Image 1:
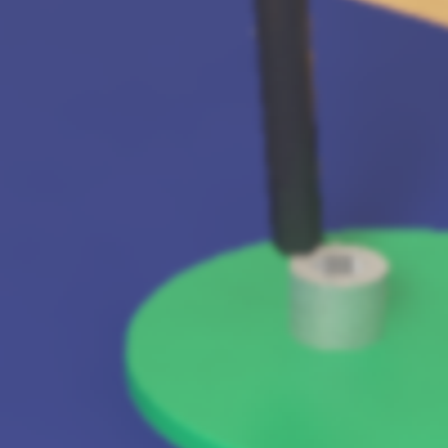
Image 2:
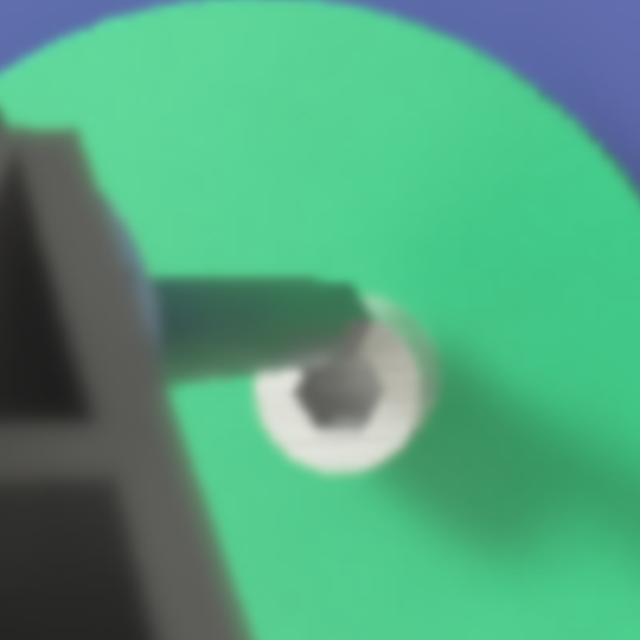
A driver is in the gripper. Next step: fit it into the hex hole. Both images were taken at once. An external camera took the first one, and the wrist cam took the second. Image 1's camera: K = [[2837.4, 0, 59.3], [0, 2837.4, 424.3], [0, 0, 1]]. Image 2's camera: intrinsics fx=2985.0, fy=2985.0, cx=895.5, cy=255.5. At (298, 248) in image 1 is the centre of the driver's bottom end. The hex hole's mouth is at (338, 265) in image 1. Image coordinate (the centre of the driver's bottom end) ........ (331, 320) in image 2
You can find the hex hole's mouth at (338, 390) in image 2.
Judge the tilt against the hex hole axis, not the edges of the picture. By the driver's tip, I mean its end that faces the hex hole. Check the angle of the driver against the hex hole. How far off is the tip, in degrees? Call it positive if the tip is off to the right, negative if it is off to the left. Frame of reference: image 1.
+5°
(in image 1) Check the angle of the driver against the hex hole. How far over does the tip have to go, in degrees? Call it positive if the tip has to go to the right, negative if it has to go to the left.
-5°
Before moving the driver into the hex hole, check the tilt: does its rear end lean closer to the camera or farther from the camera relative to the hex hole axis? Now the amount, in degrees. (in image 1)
closer, 4°
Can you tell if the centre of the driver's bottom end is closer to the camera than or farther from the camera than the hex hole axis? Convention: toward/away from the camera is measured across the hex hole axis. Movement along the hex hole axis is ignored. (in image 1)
closer
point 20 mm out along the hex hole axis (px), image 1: (344, 116)
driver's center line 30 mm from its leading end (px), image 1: (283, 25)
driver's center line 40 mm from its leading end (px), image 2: (190, 329)
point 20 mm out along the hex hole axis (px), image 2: (283, 432)
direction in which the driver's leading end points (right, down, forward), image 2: [0.02, 0.01, 1.00]
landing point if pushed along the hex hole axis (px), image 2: (339, 315)
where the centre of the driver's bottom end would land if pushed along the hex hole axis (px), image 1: (297, 271)
